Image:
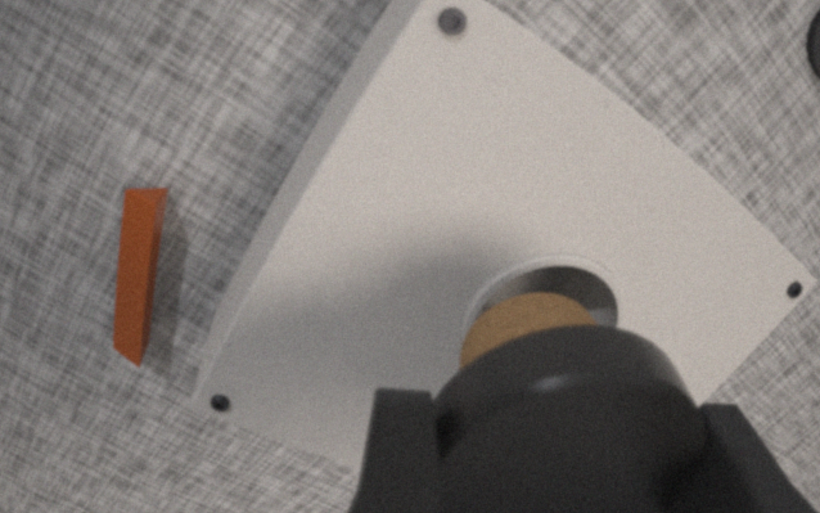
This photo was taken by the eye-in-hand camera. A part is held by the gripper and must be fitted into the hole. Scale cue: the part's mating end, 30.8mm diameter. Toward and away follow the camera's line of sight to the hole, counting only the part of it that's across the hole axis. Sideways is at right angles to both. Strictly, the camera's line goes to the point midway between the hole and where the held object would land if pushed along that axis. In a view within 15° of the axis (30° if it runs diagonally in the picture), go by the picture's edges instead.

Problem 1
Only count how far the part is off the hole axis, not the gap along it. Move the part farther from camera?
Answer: Yes
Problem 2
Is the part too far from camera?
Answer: No
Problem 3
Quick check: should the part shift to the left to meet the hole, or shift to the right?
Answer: It should shift to the right.
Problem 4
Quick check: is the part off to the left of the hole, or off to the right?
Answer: It's off to the left.
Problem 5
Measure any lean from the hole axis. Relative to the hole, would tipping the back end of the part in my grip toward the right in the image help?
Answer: Yes
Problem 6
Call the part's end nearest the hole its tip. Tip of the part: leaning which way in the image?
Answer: Right
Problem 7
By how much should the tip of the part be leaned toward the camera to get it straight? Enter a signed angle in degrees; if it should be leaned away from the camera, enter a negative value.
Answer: 2.1°
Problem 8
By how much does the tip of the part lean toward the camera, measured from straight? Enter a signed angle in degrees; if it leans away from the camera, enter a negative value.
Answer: -2.1°
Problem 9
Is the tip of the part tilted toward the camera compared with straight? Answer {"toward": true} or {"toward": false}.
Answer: {"toward": false}
